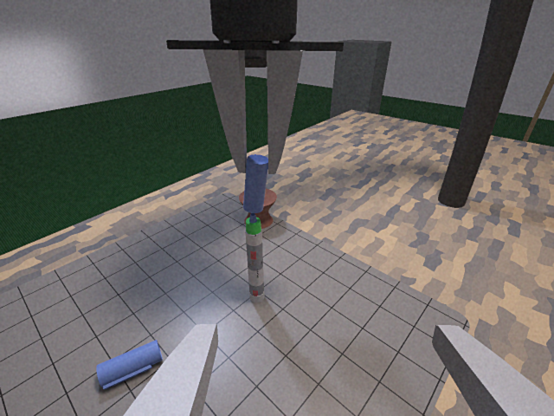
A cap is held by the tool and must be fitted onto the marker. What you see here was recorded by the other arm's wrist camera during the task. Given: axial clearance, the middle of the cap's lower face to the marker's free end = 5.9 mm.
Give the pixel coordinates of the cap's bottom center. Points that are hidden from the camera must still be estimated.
[253, 207]
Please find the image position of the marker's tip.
[252, 214]
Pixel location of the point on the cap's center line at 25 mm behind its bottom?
[255, 185]
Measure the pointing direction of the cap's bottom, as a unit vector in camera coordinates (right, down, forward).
[-0.13, 0.83, 0.54]
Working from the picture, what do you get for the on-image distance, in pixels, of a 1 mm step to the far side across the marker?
0.6
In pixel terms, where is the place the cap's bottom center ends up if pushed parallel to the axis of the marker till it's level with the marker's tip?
[253, 212]
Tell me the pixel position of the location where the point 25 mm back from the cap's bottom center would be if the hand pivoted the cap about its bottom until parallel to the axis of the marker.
[252, 184]
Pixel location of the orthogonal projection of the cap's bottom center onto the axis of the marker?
[252, 209]
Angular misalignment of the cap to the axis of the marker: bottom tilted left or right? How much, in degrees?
7 degrees left
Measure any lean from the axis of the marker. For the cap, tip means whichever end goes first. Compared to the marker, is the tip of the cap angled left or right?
Left.
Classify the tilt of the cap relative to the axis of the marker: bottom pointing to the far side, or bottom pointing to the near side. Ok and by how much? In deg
2 degrees to the far side
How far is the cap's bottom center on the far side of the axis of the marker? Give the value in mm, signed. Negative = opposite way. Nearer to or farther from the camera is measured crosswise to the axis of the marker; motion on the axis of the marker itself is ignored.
3
